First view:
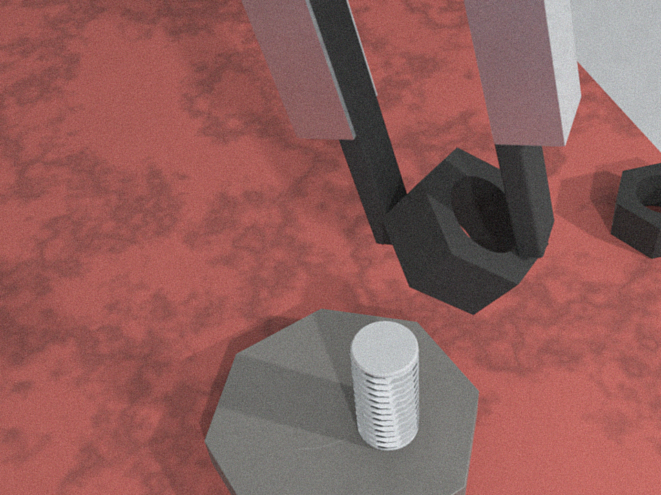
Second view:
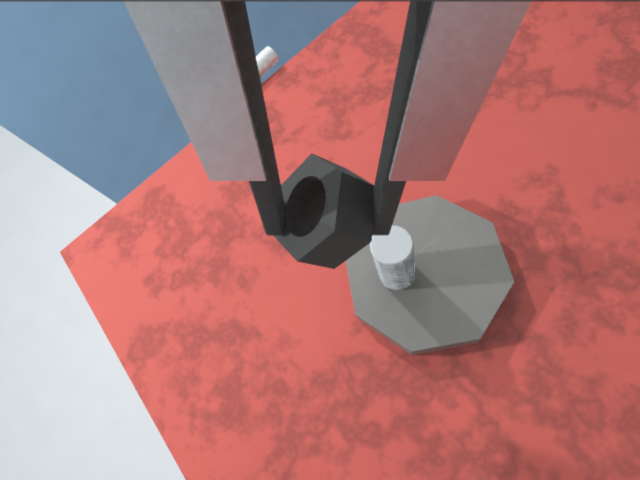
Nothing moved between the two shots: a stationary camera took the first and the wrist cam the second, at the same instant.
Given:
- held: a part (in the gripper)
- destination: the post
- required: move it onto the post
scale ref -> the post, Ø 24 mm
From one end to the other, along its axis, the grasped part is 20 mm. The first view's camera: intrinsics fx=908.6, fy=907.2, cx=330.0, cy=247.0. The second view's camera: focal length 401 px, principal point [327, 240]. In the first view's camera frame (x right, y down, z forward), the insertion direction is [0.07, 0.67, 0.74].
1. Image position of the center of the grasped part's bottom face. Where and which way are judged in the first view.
[444, 248]

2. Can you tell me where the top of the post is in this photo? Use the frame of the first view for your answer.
[384, 346]

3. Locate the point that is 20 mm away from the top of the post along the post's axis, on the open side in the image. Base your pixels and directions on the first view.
[382, 310]

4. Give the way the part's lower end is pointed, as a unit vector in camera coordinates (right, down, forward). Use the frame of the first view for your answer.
[-0.49, 0.47, 0.73]

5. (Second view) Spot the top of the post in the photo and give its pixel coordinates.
[391, 244]

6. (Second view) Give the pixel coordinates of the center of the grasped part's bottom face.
[341, 217]

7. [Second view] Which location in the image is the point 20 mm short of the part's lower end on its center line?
[305, 206]

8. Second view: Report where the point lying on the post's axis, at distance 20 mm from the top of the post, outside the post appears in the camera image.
[388, 229]

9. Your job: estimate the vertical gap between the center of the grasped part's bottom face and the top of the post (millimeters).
49.9 mm

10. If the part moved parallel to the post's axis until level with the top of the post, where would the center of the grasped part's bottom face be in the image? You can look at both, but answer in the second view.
[358, 257]

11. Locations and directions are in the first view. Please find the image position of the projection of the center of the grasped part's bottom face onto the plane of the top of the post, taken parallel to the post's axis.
[441, 346]

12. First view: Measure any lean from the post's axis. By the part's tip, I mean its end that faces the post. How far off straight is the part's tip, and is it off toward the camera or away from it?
8°, away from the camera

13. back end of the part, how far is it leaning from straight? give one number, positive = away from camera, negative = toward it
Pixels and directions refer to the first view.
-8°

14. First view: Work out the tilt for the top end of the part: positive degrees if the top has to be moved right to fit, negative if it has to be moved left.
-34°

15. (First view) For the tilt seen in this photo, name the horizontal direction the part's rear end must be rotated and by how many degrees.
Left, 34°

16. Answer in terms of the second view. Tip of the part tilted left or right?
Right

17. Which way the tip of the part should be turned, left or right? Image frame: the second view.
It should be turned to the left.
